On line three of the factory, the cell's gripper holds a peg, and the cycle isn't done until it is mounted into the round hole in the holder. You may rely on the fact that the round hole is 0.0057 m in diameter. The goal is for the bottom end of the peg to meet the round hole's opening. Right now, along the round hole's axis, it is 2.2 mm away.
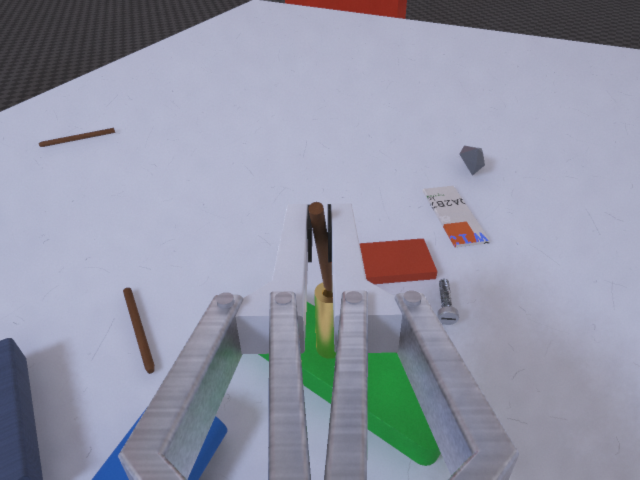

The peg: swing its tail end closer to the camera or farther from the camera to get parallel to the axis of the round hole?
farther
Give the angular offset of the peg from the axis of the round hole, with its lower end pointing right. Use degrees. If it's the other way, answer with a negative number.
3.8
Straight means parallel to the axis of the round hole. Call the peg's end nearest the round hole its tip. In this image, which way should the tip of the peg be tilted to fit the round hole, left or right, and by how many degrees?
Left, 3.8 degrees
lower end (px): (329, 287)
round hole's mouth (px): (329, 291)
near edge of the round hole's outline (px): (329, 296)
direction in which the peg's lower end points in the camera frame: [0.09, 0.49, 0.87]
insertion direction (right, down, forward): [0.02, 0.76, 0.65]
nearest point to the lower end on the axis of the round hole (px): (329, 288)
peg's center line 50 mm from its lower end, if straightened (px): (329, 193)
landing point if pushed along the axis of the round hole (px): (329, 290)
